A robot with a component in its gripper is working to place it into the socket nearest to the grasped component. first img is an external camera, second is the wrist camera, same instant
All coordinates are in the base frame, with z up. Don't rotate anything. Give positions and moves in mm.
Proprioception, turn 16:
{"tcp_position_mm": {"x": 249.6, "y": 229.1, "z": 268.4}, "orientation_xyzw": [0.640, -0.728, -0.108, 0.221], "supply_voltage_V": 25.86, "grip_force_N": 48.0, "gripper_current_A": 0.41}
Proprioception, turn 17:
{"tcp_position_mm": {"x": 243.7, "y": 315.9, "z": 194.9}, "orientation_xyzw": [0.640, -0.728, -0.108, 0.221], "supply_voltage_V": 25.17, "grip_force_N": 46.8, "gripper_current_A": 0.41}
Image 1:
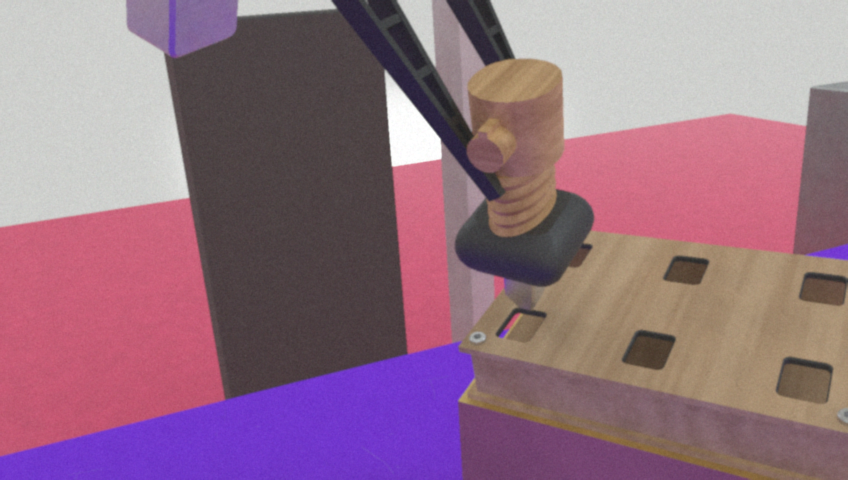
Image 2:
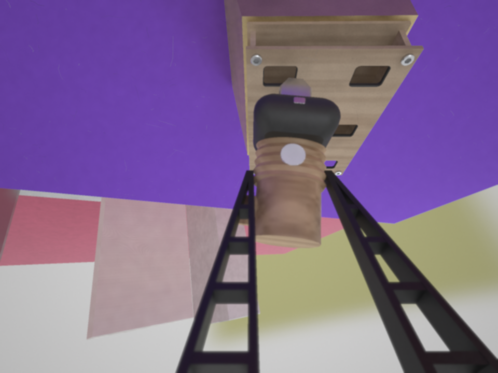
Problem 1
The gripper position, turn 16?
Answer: {"x": 249.6, "y": 229.1, "z": 268.4}

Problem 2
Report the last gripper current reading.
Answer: 0.41 A

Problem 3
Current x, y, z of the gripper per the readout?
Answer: {"x": 243.7, "y": 315.9, "z": 194.9}

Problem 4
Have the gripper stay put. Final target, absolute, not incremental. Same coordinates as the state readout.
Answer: {"x": 243.7, "y": 315.9, "z": 194.9}
